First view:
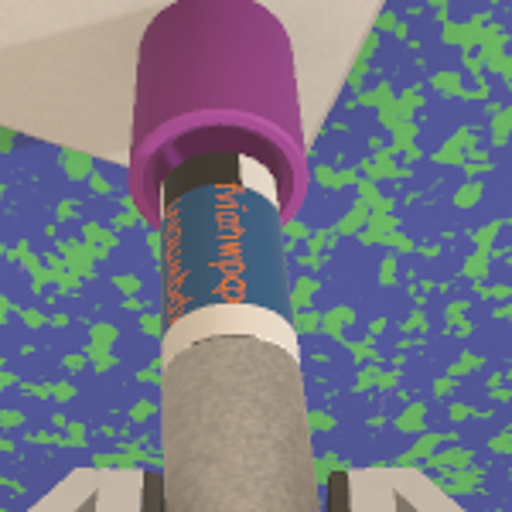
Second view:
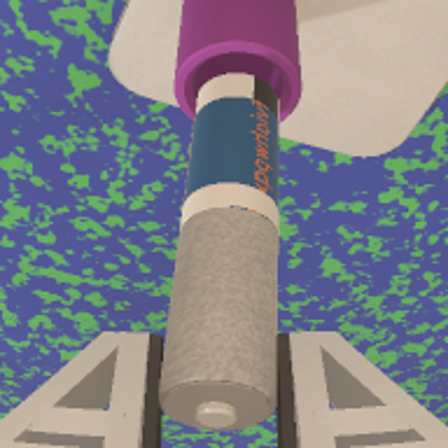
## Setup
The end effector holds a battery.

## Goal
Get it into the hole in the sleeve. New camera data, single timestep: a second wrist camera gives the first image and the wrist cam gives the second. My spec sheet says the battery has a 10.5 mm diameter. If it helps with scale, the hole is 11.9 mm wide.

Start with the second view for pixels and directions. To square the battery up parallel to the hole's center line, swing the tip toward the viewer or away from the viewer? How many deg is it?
toward, 2°
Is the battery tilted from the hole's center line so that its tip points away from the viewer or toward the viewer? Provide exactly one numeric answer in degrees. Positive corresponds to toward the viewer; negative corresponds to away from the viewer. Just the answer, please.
-2
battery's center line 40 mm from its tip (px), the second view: [219, 372]
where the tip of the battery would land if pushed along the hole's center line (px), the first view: [218, 182]
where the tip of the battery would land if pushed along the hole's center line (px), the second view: [237, 93]
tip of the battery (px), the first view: [218, 193]
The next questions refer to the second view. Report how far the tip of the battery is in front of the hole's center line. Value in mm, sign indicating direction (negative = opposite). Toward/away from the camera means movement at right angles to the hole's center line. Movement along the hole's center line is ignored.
0
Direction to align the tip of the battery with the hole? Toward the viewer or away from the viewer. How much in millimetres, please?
0 mm
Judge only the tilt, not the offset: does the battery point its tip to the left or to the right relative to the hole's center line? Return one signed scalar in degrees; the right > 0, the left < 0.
2
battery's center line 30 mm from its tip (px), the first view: [237, 453]
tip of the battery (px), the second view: [237, 102]
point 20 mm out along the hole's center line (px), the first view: [222, 334]
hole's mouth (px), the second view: [237, 91]
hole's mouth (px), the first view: [218, 184]
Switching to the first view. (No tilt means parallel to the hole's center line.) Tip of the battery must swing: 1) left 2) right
2
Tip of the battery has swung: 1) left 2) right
1
